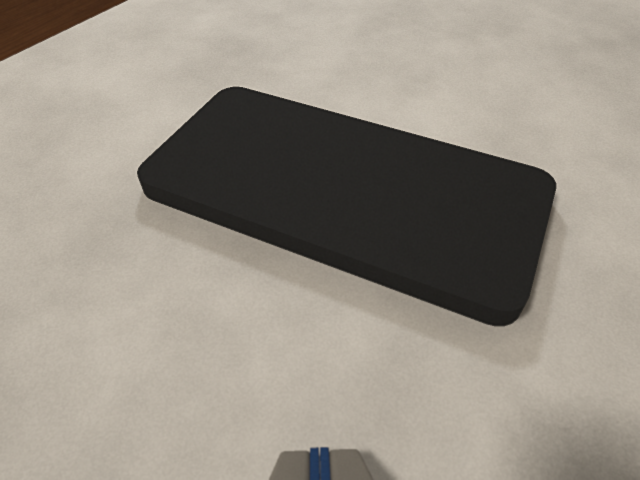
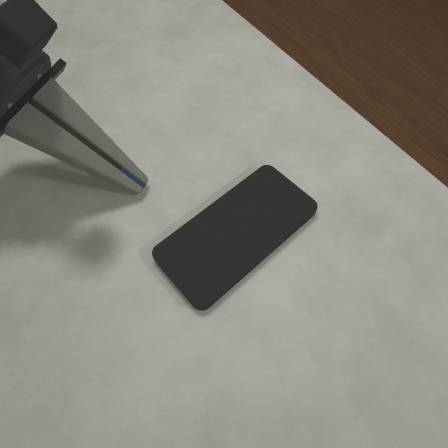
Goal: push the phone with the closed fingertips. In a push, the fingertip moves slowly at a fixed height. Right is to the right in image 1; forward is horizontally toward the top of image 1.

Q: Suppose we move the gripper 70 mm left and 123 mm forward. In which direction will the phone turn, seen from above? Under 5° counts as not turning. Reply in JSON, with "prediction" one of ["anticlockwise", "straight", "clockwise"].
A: {"prediction": "clockwise"}

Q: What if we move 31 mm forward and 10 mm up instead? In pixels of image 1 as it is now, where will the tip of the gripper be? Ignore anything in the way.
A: [319, 328]
